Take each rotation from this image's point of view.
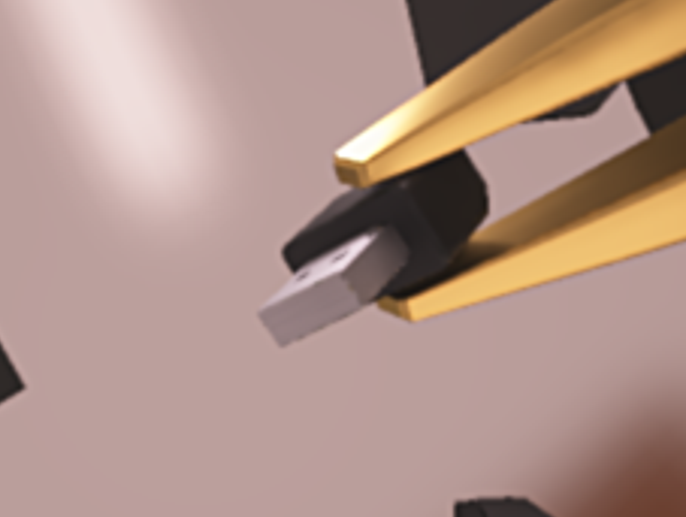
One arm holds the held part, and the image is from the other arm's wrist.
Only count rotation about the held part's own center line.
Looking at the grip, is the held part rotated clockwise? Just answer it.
no
